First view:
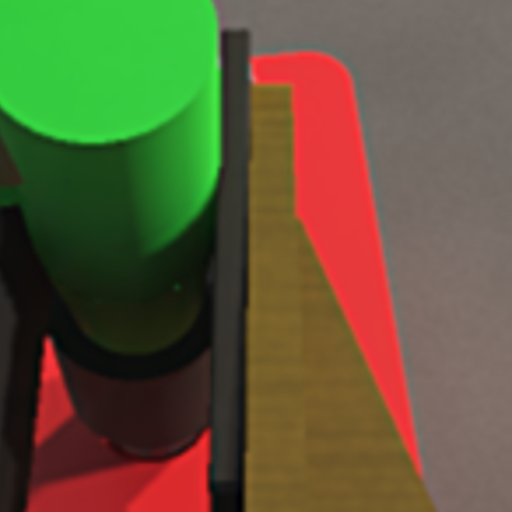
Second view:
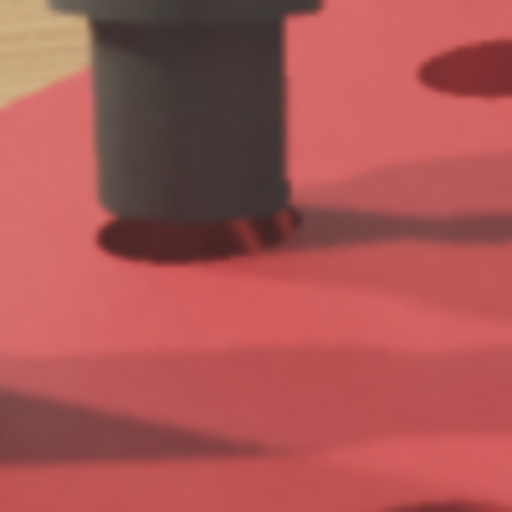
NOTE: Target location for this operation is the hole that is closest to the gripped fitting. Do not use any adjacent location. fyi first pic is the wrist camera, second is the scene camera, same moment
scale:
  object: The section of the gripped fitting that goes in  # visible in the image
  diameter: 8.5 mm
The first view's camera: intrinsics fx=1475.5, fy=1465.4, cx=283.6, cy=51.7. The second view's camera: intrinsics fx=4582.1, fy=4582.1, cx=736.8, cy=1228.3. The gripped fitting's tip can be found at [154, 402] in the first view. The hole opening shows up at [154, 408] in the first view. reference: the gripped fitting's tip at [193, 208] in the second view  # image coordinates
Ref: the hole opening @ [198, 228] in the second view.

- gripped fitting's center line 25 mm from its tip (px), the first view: [136, 289]
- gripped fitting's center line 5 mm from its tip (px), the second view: [189, 91]
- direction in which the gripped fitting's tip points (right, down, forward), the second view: [-0.01, 0.93, 0.36]
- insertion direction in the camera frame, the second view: [0.06, 0.85, 0.53]
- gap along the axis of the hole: 0.9 mm
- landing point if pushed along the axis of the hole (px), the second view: [196, 228]
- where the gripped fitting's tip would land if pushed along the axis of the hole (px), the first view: [155, 408]
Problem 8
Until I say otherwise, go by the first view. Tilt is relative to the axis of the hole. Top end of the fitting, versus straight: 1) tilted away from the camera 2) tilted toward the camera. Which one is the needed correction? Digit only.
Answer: 1
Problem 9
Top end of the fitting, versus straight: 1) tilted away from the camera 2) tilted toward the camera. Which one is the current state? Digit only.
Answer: 2
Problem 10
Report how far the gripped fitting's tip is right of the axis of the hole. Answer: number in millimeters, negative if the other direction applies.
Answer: 0.1
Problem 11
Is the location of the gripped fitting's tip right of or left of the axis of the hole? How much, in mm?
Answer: 0.1 mm right
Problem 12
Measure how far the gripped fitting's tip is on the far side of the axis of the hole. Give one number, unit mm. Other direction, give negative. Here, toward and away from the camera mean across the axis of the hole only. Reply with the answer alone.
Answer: 0.0
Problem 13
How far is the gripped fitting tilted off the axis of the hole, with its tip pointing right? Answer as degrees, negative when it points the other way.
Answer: -1
